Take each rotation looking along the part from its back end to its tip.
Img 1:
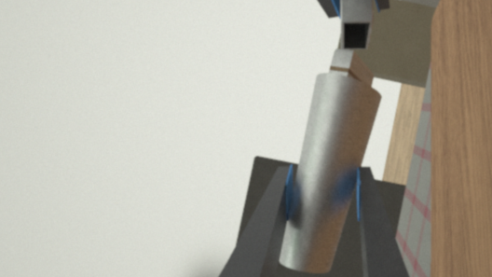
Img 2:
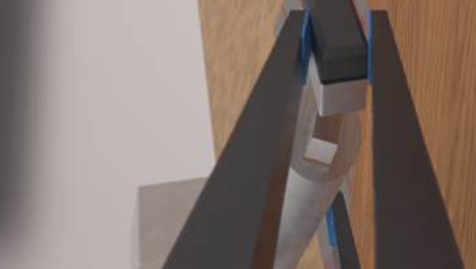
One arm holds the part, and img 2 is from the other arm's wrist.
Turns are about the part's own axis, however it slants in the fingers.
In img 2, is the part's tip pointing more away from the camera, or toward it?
Toward
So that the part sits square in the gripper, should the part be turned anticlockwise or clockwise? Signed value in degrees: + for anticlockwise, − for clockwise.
-20.3
